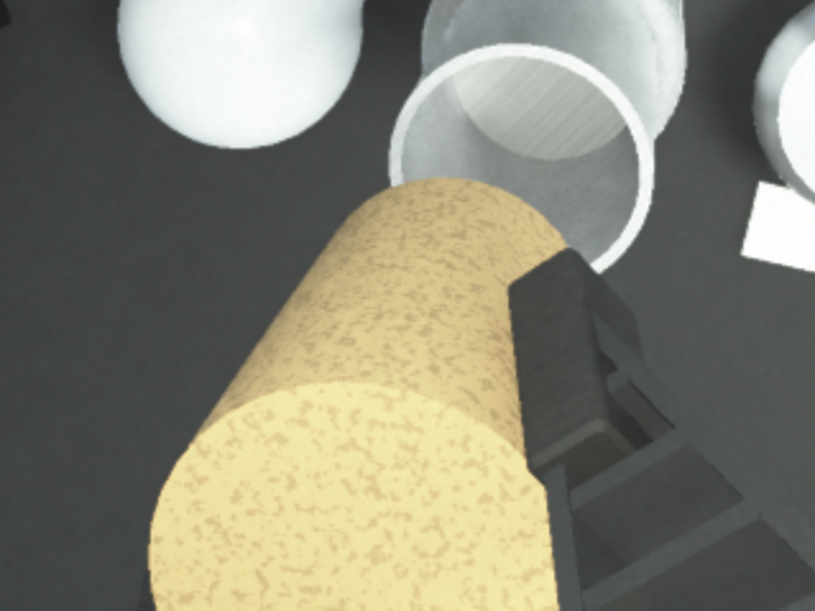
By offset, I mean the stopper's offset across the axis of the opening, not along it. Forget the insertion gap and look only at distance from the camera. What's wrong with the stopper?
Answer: Too far from the camera.

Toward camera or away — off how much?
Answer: 1 mm away from the camera.

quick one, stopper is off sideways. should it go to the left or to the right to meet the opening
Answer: to the right

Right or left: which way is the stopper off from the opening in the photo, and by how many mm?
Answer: Left, 3 mm
